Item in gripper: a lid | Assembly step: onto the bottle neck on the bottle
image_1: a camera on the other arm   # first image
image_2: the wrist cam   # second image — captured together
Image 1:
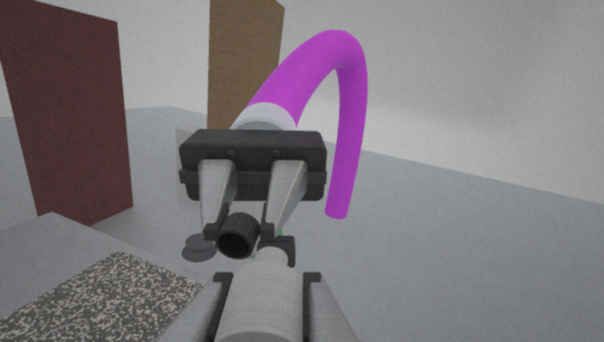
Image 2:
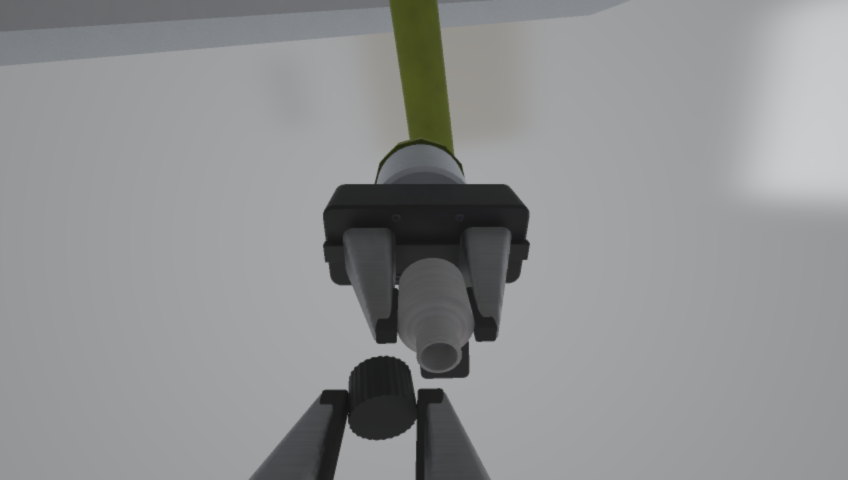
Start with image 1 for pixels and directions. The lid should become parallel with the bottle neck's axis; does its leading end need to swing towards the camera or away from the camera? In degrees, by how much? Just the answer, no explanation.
towards, 4 deg

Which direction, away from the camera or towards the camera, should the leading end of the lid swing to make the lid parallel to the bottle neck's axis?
towards

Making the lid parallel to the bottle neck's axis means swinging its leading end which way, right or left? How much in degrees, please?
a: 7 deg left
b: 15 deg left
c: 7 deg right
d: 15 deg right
c

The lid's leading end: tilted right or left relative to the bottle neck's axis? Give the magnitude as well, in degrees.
left, 7 deg
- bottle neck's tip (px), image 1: (271, 258)
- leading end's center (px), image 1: (233, 245)
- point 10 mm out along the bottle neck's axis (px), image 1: (273, 244)
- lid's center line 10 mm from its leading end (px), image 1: (240, 232)
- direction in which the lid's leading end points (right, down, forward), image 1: [-0.13, 0.48, -0.87]
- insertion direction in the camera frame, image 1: [0.00, 0.45, -0.89]
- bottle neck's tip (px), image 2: (439, 357)
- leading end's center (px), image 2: (380, 378)
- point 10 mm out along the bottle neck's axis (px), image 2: (441, 379)
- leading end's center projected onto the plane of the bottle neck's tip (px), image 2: (381, 360)
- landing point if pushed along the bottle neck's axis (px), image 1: (229, 256)

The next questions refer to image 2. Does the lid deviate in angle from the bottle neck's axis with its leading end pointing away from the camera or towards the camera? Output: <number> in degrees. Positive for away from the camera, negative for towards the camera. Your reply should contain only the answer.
-2

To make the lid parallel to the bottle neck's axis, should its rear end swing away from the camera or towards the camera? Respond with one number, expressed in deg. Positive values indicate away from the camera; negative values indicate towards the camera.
-2
